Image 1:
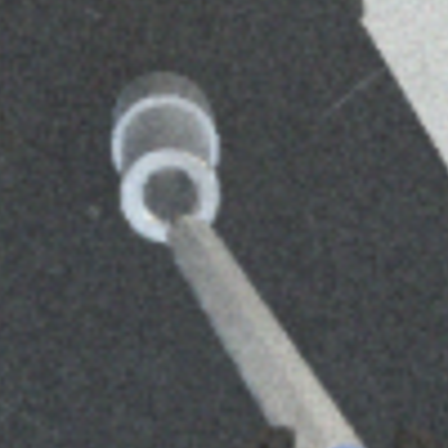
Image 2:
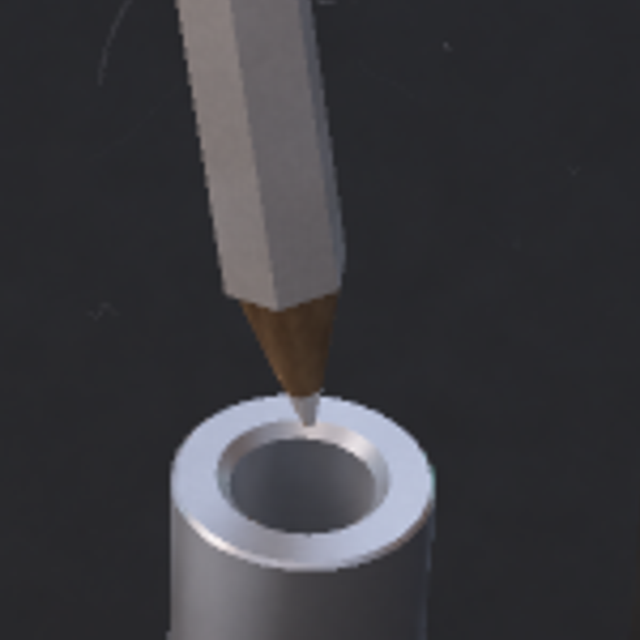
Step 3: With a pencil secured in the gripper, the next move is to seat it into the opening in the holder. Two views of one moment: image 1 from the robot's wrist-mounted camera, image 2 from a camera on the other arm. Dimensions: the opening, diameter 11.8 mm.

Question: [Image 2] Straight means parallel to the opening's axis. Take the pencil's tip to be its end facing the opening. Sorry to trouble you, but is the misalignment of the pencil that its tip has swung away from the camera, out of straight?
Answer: No
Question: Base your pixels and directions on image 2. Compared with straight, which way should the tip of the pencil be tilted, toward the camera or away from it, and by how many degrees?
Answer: Away from the camera, 3°
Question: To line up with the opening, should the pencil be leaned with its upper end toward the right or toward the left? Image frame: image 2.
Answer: Its upper end should be leaned toward the right.
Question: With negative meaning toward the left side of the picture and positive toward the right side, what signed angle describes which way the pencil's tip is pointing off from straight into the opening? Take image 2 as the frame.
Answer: +9°
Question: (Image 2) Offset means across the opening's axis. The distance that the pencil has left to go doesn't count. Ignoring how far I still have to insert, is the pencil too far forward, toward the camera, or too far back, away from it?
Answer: It's too far back.
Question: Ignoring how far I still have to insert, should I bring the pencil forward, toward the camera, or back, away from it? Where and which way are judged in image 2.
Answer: I should bring it forward.
